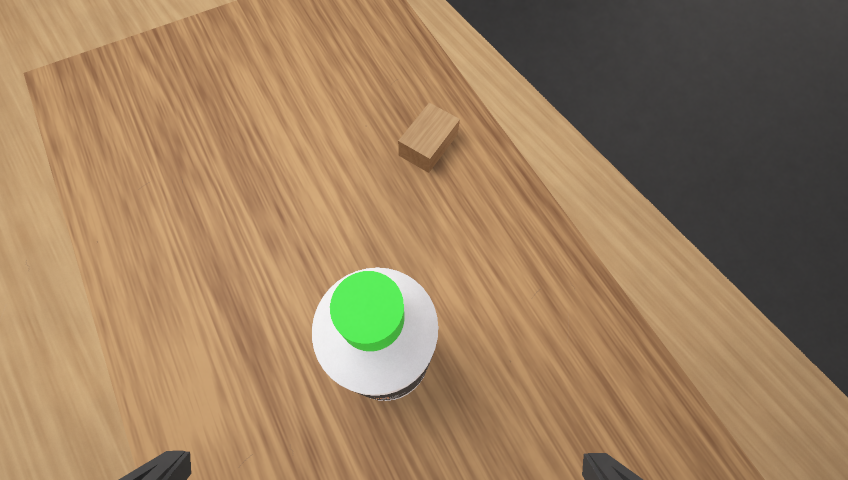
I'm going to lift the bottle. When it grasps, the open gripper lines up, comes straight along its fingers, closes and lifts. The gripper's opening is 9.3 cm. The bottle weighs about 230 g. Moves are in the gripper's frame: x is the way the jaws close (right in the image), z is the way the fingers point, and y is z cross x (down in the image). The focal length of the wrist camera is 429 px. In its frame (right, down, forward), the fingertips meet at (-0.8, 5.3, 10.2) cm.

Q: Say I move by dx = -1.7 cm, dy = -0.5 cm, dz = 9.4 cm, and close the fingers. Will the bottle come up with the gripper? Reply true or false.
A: true
